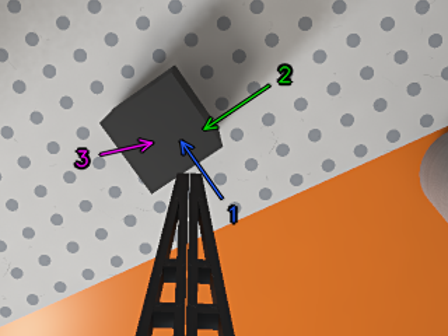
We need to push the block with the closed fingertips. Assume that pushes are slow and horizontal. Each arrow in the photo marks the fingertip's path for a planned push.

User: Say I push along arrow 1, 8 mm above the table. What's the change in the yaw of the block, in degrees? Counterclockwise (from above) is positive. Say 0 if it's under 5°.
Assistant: 0

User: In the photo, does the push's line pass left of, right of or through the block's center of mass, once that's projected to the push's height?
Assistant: Through it
